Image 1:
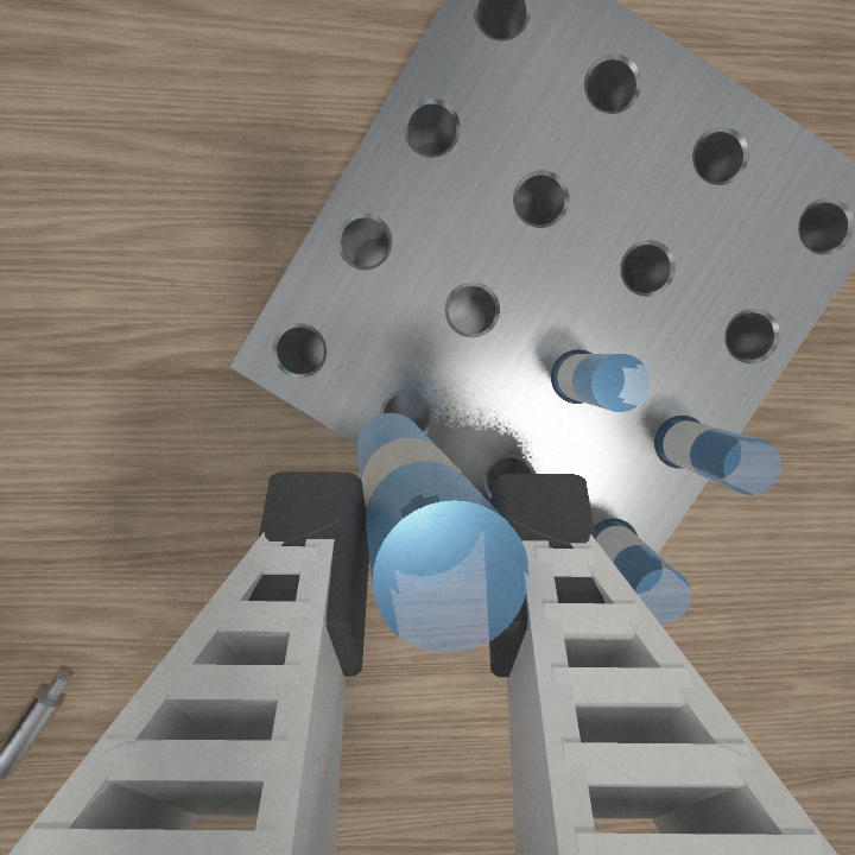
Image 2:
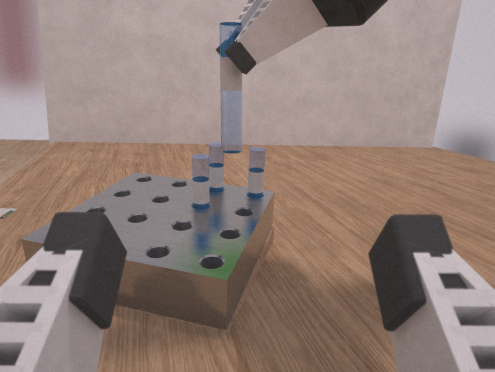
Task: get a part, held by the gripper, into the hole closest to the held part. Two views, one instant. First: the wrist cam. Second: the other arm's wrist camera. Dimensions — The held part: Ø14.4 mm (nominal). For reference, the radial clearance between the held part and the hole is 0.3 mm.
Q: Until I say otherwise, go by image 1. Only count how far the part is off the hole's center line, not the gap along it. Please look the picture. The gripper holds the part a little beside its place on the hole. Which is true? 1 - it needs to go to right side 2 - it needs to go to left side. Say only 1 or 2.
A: 1
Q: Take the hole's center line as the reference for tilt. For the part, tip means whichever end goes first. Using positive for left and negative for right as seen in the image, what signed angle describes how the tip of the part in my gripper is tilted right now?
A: 7°
